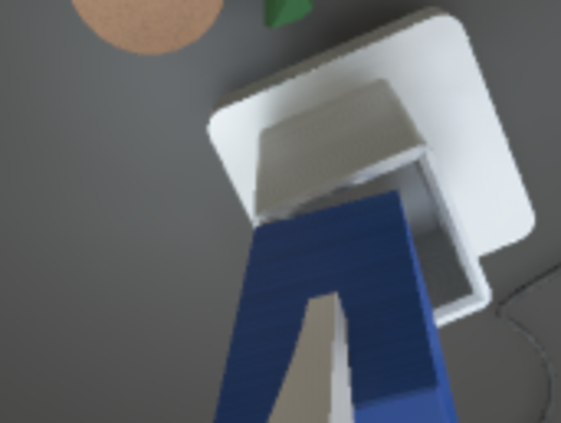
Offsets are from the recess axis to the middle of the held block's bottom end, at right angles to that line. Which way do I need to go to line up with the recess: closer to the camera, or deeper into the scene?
Deeper into the scene.
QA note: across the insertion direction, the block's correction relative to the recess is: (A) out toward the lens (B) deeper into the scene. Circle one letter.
B
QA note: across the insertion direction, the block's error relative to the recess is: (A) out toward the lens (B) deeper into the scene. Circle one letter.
A
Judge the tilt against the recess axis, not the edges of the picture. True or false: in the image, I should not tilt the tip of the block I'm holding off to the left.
False
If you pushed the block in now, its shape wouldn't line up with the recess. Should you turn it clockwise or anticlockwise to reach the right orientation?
Turn it anticlockwise.
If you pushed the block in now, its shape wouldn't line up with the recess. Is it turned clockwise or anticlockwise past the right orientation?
It's turned clockwise past it.
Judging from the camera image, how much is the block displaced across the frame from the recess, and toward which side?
8 mm toward the left
